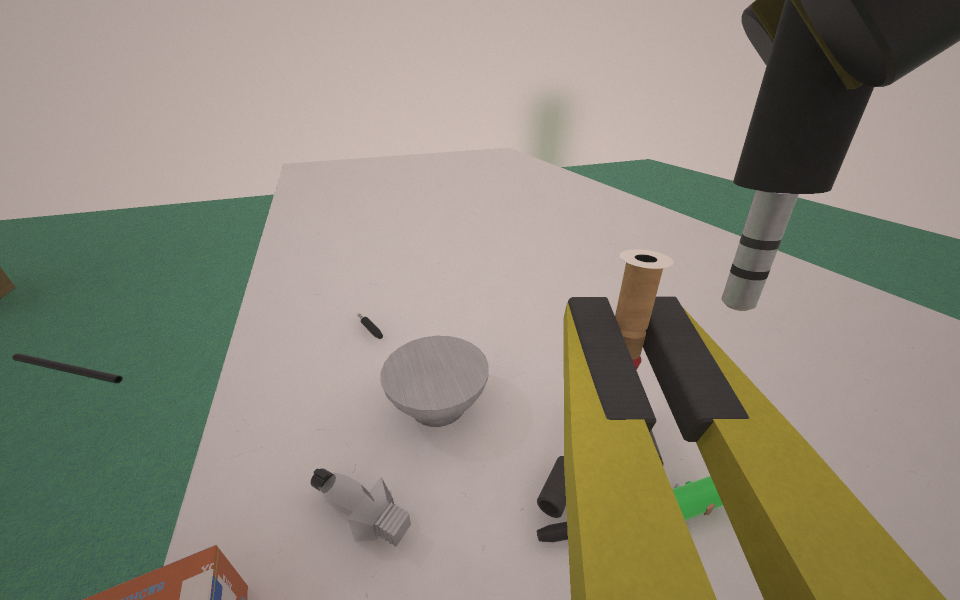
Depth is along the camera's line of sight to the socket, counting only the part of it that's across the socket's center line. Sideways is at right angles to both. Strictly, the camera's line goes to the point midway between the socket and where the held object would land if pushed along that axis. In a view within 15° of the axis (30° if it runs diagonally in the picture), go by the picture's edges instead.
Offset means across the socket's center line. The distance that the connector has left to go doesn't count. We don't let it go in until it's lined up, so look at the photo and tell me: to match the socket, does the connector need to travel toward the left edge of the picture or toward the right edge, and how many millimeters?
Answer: Toward the left edge, 13 mm
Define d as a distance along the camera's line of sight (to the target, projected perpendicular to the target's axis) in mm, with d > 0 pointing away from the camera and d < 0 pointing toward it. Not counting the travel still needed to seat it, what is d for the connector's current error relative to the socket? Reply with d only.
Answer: -26
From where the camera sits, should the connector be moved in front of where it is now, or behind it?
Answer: behind
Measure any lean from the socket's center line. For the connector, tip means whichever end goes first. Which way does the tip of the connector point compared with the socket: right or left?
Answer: Right
